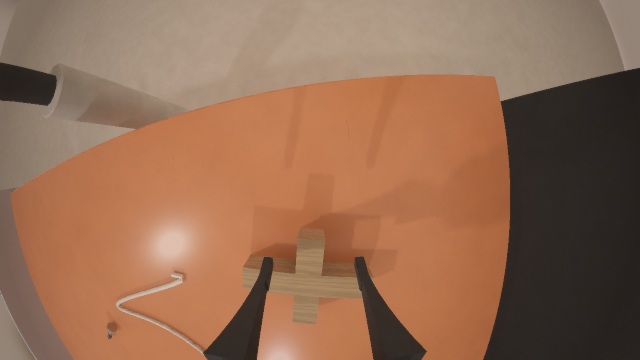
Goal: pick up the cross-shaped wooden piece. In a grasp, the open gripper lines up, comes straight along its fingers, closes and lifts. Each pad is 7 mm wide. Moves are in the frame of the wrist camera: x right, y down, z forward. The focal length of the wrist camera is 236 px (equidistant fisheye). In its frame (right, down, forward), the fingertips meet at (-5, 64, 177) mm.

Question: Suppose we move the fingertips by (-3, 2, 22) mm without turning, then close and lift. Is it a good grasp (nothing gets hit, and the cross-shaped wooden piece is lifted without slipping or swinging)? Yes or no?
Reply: Yes

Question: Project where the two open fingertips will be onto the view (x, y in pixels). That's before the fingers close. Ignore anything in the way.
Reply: (274, 255) and (347, 255)

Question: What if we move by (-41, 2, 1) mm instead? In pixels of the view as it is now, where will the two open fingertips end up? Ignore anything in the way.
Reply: (225, 260) and (302, 263)
